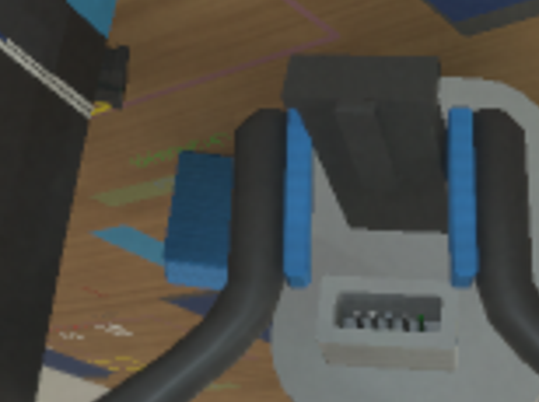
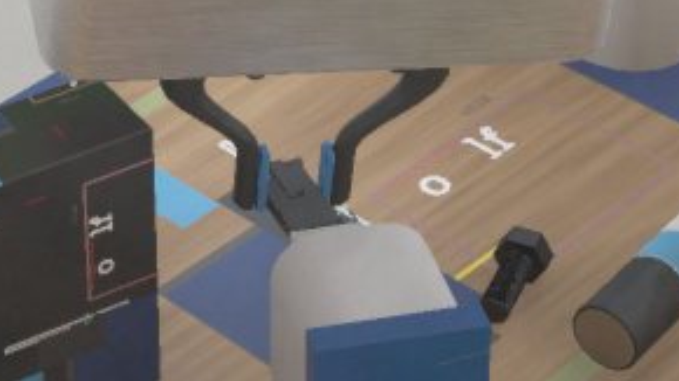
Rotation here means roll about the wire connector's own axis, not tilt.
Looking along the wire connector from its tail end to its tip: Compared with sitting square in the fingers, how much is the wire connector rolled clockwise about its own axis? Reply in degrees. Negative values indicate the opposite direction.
8
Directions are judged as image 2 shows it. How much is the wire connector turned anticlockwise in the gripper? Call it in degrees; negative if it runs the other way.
8
